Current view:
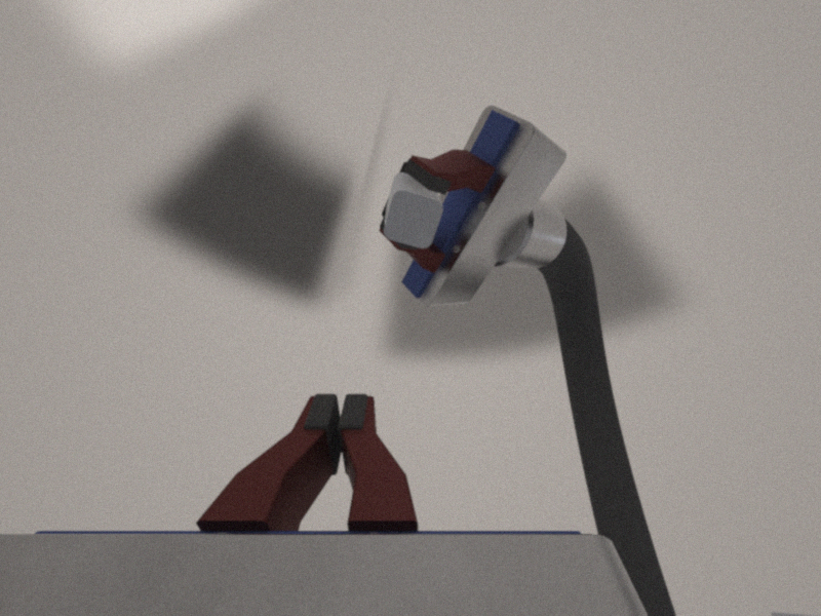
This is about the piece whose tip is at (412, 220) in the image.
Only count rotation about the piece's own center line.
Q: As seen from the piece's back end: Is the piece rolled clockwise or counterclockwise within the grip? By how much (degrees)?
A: clockwise, 9°

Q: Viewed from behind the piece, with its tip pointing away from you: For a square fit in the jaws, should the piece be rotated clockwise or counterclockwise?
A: counterclockwise

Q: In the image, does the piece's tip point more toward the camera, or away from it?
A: toward

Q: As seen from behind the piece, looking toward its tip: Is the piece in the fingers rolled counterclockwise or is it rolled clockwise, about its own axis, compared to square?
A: clockwise
